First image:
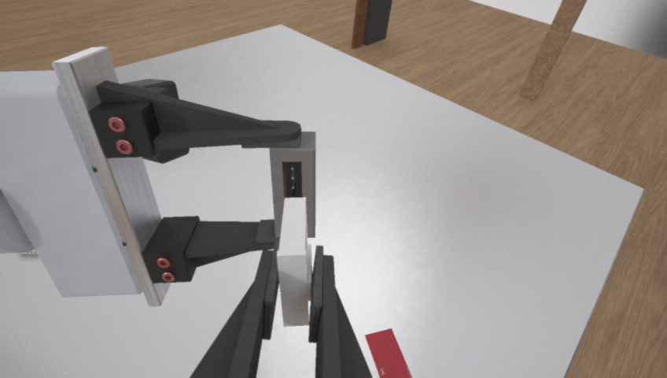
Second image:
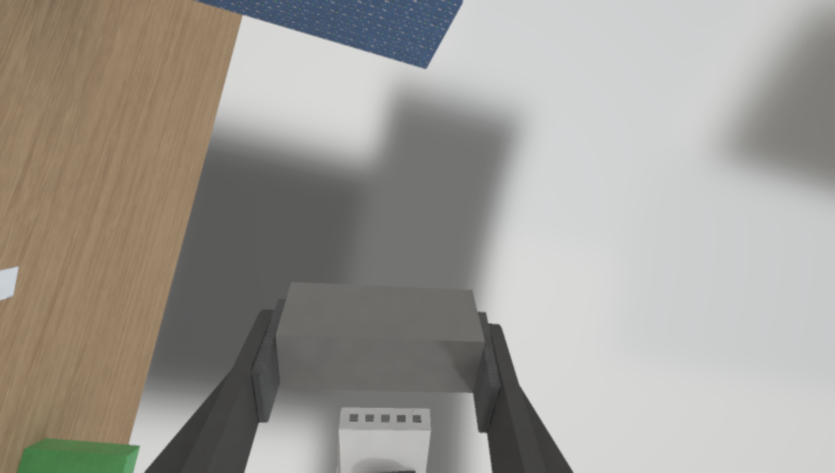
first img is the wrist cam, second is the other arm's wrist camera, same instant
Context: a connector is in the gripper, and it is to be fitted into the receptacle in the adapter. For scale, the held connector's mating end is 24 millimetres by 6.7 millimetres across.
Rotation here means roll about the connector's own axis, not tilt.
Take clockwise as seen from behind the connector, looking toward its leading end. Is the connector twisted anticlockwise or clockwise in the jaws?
anticlockwise

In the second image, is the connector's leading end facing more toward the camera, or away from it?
toward
